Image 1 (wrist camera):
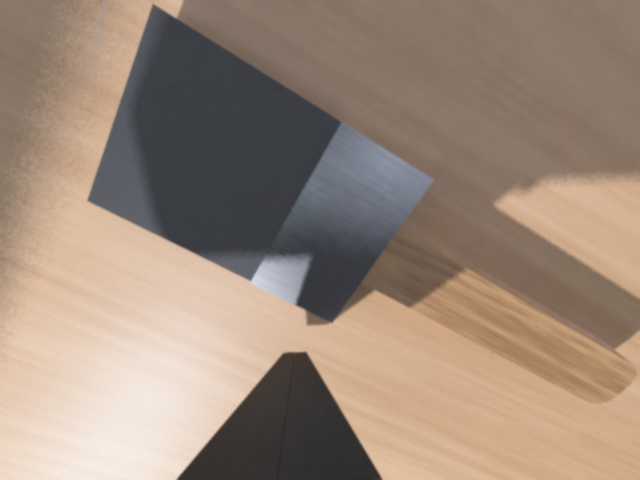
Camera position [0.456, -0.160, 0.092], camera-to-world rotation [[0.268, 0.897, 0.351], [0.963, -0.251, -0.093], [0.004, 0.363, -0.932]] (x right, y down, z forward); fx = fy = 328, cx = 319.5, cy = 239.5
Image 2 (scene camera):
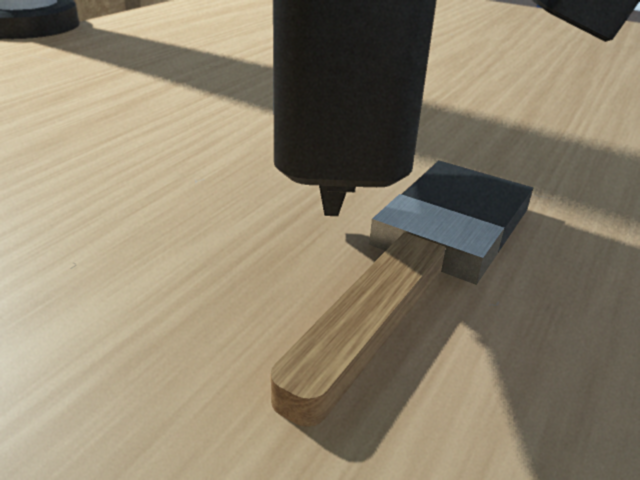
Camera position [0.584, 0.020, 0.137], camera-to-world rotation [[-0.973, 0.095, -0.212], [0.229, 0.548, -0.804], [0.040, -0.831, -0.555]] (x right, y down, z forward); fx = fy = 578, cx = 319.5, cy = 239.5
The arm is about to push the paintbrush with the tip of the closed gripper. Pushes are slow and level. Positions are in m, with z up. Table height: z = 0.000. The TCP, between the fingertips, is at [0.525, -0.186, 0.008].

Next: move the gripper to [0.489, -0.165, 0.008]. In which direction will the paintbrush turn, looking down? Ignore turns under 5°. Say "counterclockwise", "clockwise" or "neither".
clockwise
